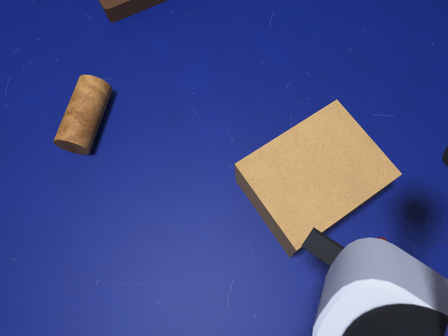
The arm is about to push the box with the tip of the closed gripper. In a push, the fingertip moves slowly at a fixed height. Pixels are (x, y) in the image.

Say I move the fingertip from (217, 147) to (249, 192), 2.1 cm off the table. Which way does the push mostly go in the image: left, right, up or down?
down

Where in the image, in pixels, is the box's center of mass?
(313, 177)

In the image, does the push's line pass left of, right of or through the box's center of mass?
Left of it

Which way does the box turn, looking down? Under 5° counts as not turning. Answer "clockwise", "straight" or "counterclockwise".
counterclockwise
